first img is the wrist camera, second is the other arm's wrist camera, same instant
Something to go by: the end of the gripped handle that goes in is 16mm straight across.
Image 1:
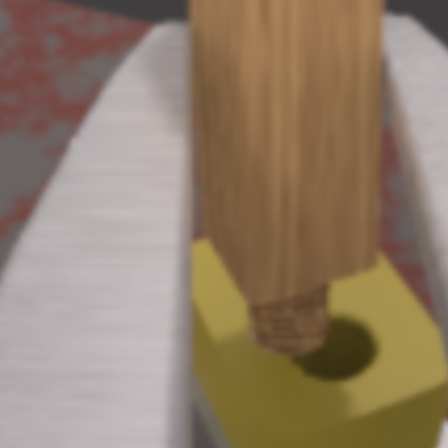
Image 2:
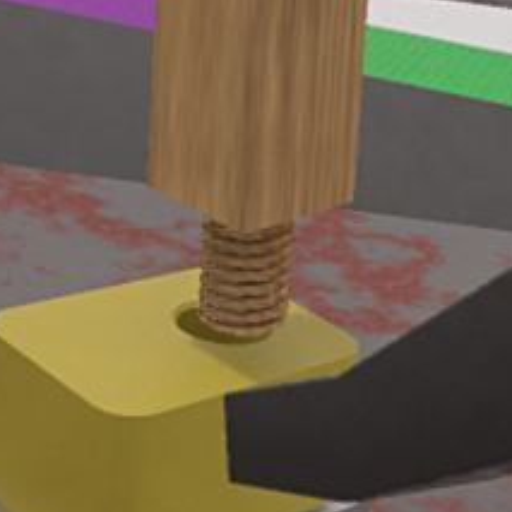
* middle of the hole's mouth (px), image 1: (333, 346)
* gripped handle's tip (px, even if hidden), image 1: (288, 330)
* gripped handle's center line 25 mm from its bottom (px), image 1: (287, 237)
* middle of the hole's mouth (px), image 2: (223, 321)
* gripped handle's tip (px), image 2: (242, 315)
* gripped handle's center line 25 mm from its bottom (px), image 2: (250, 181)
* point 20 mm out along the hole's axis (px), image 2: (237, 217)
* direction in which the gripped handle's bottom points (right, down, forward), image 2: [-0.06, 0.91, 0.40]
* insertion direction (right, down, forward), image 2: [-0.13, 0.93, 0.36]
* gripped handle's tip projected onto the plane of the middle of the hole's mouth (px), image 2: (238, 343)
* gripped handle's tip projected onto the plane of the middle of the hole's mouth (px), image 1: (288, 346)

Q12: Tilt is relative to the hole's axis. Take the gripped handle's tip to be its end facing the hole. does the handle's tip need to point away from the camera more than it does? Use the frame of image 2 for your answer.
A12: no

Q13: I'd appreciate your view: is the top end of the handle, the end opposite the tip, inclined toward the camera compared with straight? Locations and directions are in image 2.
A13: Yes

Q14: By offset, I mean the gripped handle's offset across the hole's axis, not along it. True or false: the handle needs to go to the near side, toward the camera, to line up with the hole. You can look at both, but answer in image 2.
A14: False

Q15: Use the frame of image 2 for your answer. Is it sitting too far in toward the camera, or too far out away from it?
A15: Too far in toward the camera

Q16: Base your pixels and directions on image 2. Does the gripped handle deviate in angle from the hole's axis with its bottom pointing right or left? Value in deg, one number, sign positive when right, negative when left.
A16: 4

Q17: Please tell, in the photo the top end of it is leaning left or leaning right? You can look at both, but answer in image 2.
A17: left
